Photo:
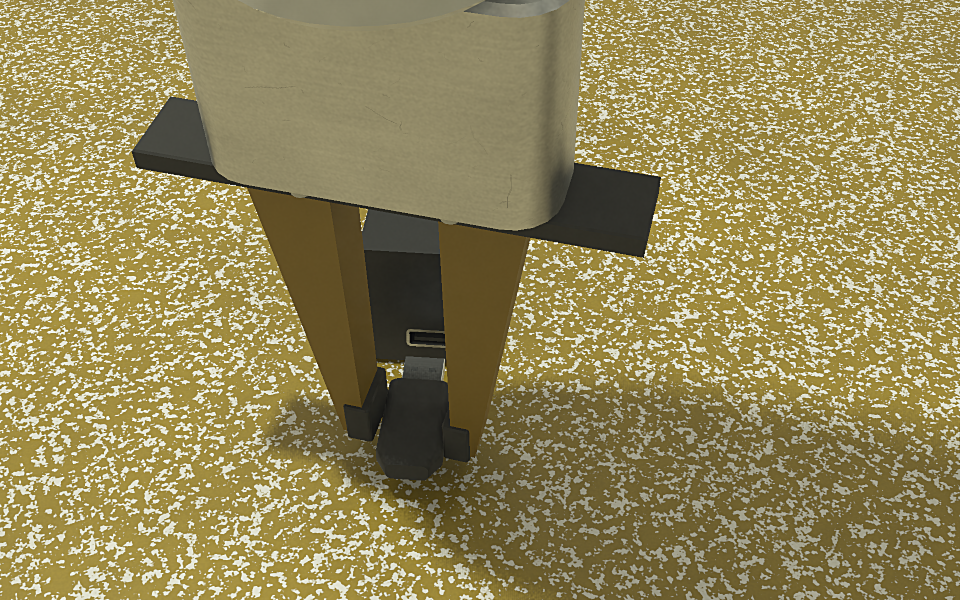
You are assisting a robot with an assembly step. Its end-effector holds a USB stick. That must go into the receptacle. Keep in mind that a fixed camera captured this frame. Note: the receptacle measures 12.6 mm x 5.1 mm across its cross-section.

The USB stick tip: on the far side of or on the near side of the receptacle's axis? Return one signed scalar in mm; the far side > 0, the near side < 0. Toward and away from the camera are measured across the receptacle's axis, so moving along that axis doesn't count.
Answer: 0
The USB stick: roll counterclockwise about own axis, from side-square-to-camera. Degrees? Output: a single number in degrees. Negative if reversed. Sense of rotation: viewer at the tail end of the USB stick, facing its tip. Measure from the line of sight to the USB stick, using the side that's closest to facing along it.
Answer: 8.0
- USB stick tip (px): (425, 362)
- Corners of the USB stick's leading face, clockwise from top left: (405, 355), (445, 358), (445, 369), (406, 366)
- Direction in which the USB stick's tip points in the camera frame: [0.08, -0.61, 0.78]
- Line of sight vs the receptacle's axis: 40.8°
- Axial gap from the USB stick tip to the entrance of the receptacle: 11 mm
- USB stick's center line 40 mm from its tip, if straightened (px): (409, 458)
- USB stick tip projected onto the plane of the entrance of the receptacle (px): (429, 338)
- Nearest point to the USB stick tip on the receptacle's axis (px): (425, 362)
